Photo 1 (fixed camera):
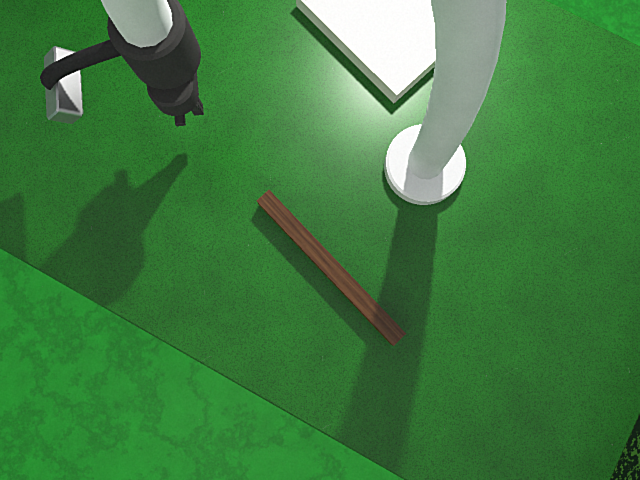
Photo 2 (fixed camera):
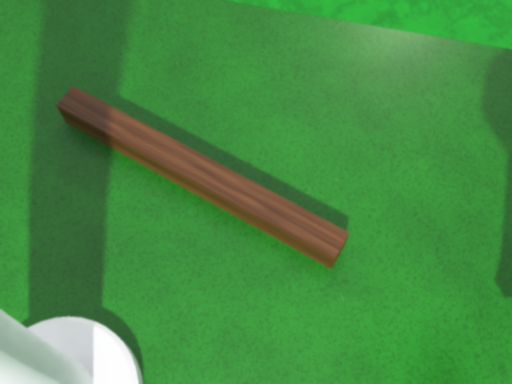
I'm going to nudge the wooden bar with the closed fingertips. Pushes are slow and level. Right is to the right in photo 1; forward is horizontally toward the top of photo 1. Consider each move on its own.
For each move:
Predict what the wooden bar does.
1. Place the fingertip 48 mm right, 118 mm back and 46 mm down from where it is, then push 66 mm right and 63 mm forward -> It slides, and turns clockwise by about 25° (seen from above).
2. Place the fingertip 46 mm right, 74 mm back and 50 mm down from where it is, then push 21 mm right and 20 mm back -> It slides along with almost no turn.
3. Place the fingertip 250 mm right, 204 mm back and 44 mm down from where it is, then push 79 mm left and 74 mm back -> It slides, and turns clockwise by about 25° (seen from above).
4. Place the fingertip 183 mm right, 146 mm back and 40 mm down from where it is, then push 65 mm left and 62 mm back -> It slides, and turns clockwise by about 30° (seen from above).
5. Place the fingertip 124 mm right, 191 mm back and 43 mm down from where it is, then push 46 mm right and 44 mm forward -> It slides, and turns counterclockwise by about 25° (seen from above).
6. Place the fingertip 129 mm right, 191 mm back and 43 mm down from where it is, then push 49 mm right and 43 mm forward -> It slides, and turns counterclockwise by about 25° (seen from above).
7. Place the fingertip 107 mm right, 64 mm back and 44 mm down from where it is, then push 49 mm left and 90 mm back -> It slides, and turns counterclockwise by about 30° (seen from above).
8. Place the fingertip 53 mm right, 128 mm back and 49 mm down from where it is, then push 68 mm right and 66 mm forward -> It slides, and turns clockwise by about 30° (seen from above).
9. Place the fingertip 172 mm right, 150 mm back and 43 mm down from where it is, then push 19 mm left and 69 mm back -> It slides, and turns clockwise by about 20° (seen from above).
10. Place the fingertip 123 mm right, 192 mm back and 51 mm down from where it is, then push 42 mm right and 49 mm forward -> It slides, and turns counterclockwise by about 25° (seen from above).
